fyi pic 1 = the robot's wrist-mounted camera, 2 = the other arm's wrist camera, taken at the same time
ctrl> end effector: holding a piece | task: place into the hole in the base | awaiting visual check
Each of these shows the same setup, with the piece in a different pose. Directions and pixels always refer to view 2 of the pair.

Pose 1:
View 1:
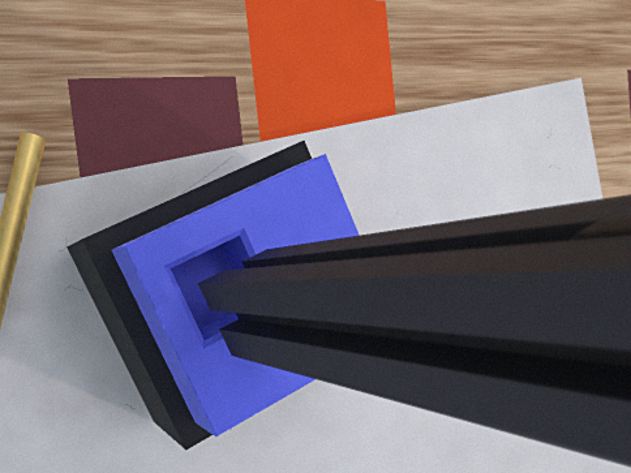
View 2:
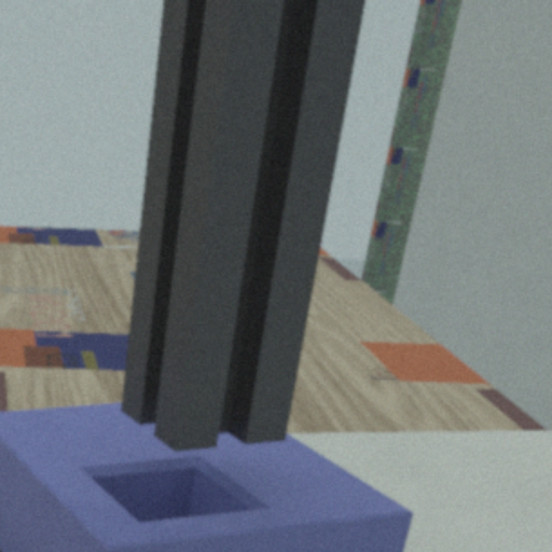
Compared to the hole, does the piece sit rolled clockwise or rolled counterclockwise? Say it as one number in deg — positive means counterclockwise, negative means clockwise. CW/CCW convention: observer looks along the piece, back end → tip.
0
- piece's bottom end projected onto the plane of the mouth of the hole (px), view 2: [192, 480]

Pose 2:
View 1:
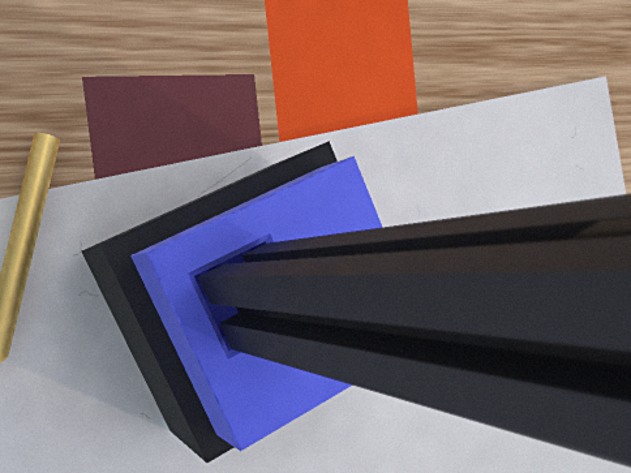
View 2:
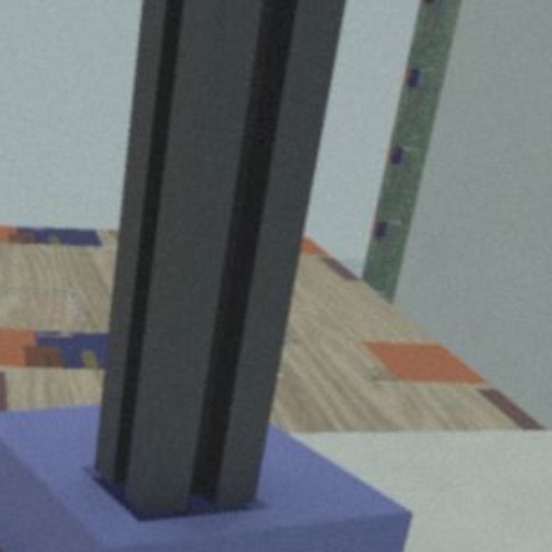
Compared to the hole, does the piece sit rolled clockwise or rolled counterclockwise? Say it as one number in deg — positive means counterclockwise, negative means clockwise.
0
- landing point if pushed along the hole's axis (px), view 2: [171, 487]

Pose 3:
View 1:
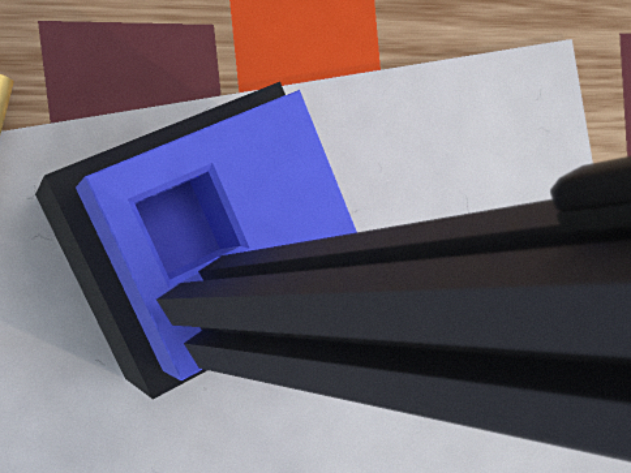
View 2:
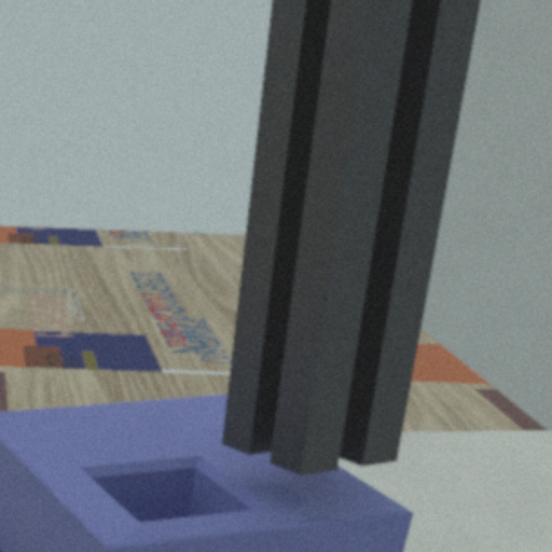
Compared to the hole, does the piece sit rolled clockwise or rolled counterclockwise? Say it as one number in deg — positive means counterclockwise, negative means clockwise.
7
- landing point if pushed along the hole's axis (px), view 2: [299, 489]

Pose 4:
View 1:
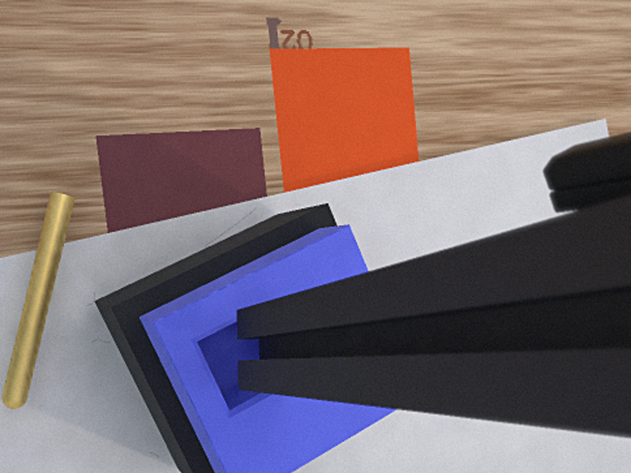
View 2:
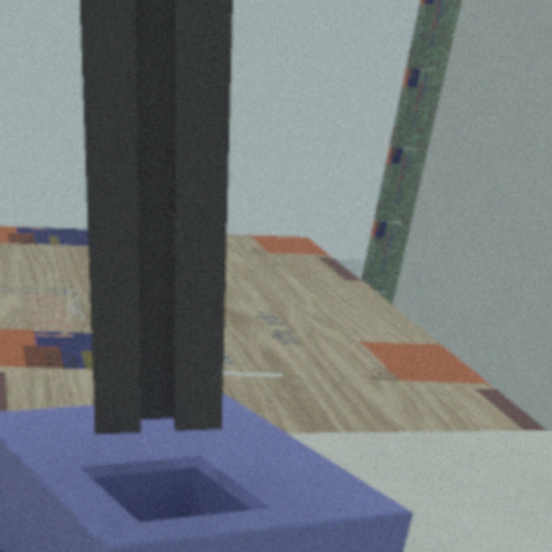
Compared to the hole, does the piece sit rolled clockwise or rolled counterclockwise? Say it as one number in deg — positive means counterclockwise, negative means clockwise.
-26
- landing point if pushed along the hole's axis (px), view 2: [148, 478]
